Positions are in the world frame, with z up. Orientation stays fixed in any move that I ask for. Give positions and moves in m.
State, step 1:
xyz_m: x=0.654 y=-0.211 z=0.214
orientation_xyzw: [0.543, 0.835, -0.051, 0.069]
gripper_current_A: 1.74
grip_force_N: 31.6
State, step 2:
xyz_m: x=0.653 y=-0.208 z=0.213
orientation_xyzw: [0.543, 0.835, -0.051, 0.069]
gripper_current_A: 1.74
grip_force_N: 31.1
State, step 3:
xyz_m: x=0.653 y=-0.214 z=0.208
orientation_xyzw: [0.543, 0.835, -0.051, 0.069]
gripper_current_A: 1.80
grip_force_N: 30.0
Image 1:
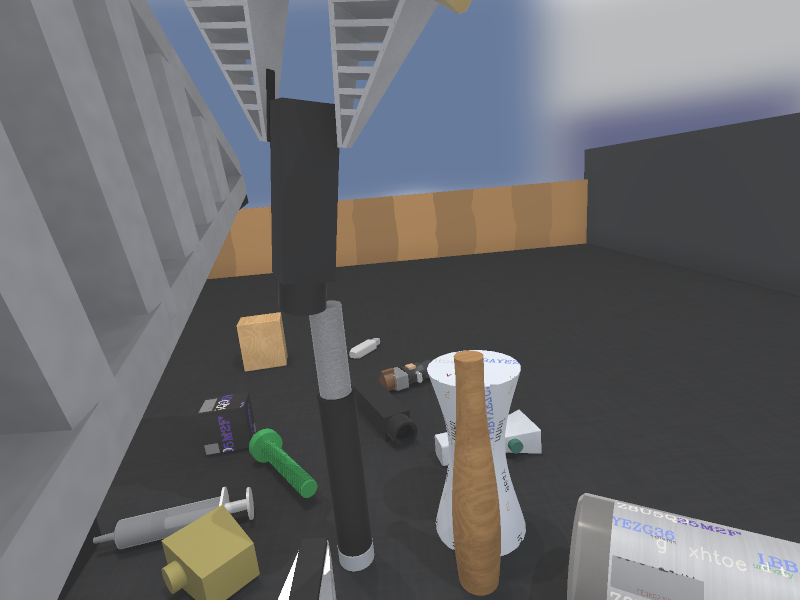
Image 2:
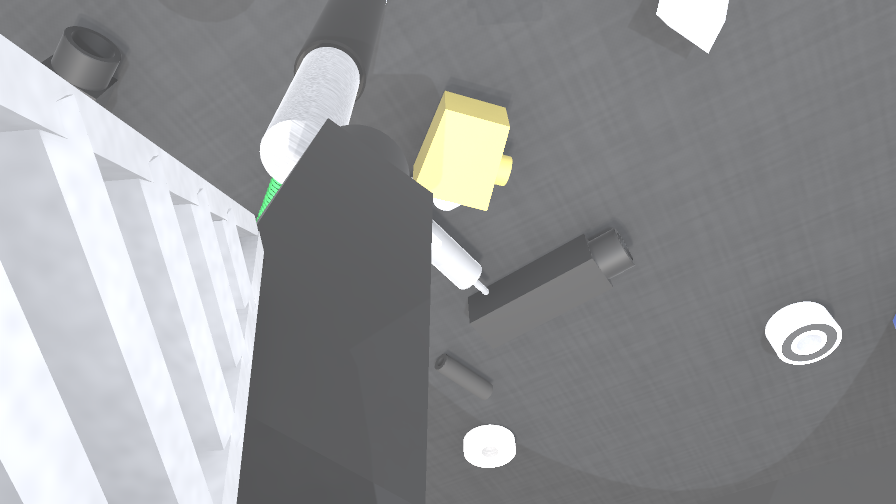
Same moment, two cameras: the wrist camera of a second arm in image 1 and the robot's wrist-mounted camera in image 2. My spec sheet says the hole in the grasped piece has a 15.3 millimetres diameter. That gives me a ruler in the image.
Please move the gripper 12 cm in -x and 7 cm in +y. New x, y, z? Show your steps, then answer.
Now at x=0.653 y=-0.214 z=0.208
Move by x=-0.120 y=0.070 z=0.000
x: 0.653 - 0.120 = 0.533
y: -0.214 + 0.070 = -0.144
z: 0.208 + 0.000 = 0.208
Answer: x=0.533 y=-0.144 z=0.208

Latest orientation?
[0.543, 0.835, -0.051, 0.069]

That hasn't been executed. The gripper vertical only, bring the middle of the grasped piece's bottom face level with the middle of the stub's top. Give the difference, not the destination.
x=0.000 y=0.000 z=-0.002

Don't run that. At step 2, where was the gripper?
x=0.653 y=-0.208 z=0.213
